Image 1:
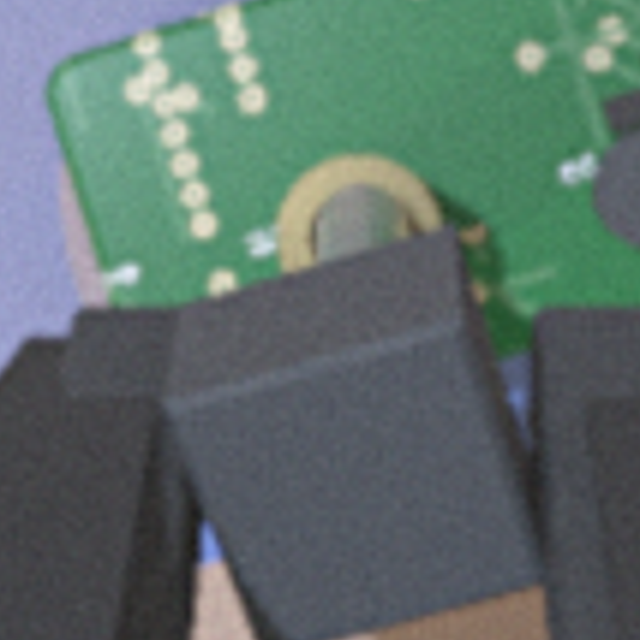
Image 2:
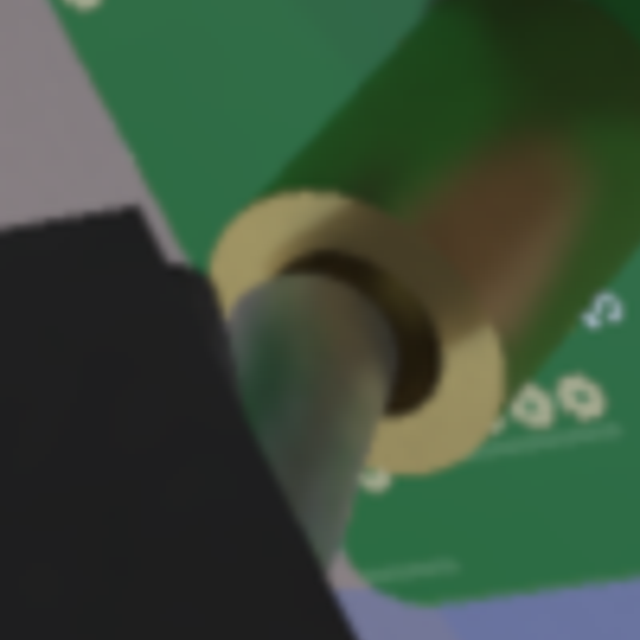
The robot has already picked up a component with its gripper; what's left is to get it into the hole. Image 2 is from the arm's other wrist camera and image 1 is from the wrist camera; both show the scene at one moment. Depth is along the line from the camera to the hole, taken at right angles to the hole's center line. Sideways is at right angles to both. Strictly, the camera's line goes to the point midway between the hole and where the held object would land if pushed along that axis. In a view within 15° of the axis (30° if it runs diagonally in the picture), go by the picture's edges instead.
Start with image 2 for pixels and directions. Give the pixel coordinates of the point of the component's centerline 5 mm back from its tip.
(279, 434)
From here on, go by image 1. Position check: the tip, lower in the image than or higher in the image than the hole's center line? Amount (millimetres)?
higher, 0.9 mm
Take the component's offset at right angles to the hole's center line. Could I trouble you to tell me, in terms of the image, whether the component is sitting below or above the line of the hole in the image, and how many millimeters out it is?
Above, 0.9 mm
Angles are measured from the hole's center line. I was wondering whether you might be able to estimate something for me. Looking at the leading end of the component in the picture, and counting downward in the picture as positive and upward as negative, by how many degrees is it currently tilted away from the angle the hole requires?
-18°
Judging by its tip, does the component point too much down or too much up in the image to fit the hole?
up
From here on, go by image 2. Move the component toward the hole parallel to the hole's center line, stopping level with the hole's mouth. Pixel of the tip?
(324, 325)
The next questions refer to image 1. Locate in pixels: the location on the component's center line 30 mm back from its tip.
(360, 433)
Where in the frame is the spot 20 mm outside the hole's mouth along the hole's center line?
(344, 245)
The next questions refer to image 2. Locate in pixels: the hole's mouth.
(354, 335)
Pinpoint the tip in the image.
(312, 340)
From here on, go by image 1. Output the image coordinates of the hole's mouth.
(358, 237)
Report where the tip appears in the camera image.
(362, 221)
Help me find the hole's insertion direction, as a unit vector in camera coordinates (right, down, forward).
[0.03, -0.04, 1.00]
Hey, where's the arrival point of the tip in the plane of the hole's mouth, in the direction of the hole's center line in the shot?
(362, 221)
